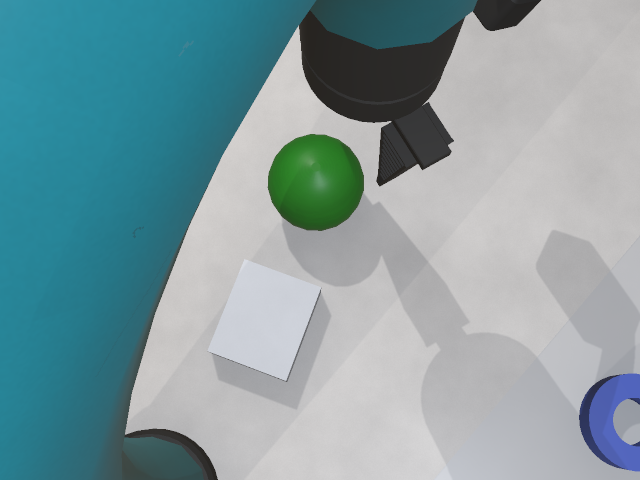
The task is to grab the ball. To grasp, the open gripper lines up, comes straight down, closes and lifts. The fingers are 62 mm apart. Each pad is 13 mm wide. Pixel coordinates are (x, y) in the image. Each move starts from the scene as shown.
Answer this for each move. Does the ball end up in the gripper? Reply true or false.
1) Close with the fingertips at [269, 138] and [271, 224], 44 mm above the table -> false
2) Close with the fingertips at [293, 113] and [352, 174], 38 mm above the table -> false
